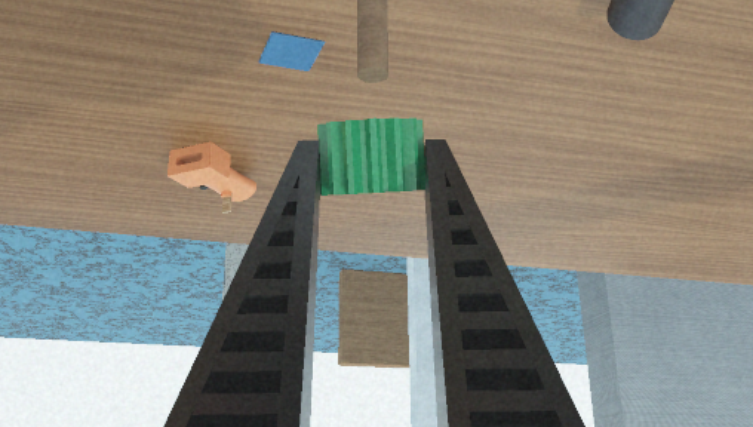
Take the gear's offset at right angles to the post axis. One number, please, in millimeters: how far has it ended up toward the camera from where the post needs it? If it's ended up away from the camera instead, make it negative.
-2.1 mm
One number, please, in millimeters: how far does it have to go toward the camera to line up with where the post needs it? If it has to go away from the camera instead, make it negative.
+2.1 mm
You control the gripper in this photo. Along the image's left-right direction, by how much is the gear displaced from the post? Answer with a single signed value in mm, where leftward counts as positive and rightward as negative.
+0.7 mm
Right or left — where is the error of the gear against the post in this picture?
Left
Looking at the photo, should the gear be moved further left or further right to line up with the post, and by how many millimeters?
Further right, 0.7 mm
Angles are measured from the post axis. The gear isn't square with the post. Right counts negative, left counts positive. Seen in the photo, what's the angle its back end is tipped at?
-3°
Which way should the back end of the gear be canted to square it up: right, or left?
It should be canted left.
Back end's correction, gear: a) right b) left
b
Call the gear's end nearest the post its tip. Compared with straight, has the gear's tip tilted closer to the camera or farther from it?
Closer to the camera.
